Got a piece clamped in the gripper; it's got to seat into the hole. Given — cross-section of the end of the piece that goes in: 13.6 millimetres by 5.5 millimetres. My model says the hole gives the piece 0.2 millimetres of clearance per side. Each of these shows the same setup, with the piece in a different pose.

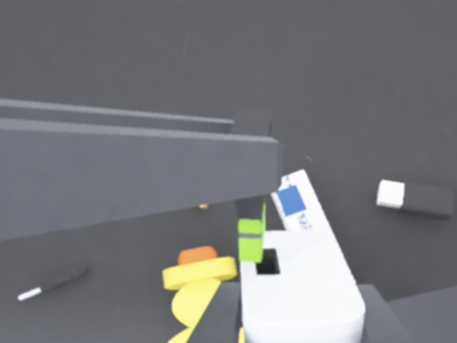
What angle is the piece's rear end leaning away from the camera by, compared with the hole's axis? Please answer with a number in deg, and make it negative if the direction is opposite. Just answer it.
-8.0
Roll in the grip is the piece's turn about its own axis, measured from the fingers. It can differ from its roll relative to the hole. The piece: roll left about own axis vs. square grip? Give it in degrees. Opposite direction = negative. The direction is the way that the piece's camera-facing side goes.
15.7
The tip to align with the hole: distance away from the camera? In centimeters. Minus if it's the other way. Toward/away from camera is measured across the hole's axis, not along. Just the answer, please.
0.1
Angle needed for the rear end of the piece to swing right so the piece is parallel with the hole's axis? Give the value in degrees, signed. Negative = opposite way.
0.2
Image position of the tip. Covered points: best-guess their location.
(252, 246)

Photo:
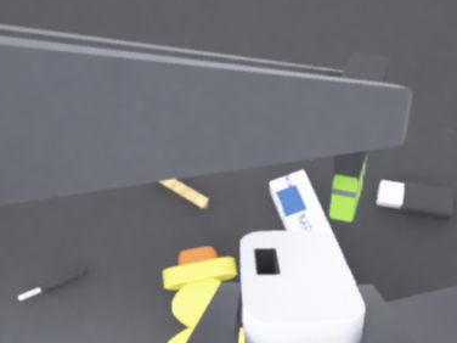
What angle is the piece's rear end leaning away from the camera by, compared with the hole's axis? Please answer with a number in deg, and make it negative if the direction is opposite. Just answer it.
-15.7
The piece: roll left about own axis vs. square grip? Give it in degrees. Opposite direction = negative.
30.8
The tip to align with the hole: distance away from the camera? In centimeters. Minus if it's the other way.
0.0
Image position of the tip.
(345, 203)

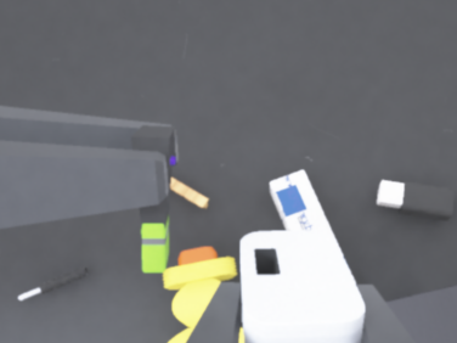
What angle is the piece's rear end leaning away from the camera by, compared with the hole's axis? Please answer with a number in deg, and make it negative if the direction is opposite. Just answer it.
6.6
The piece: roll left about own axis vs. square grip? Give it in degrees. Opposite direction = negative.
-2.5
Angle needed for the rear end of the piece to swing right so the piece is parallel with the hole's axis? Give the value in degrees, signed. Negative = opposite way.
-3.8
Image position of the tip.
(156, 261)

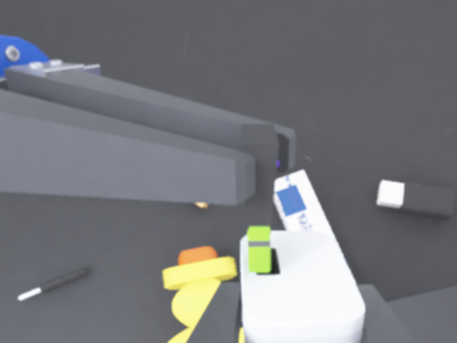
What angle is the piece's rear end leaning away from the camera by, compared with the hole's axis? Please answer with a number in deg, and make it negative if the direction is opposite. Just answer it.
1.2
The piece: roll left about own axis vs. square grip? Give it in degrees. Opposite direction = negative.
-29.7
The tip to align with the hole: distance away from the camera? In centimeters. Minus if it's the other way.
0.2
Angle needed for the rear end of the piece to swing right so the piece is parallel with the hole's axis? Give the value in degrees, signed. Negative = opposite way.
0.0
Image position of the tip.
(258, 260)

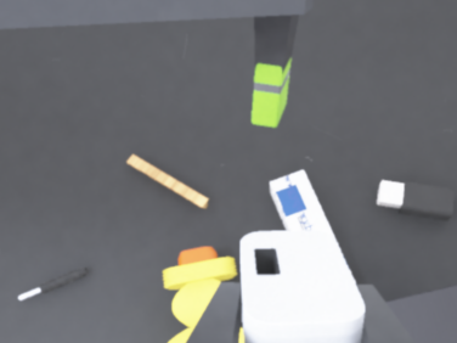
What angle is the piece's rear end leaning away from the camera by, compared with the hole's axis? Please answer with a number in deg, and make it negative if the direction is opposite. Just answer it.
-10.1
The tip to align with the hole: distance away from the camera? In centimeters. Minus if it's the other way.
0.5
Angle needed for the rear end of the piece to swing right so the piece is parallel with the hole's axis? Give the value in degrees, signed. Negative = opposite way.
-4.4
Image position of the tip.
(269, 114)
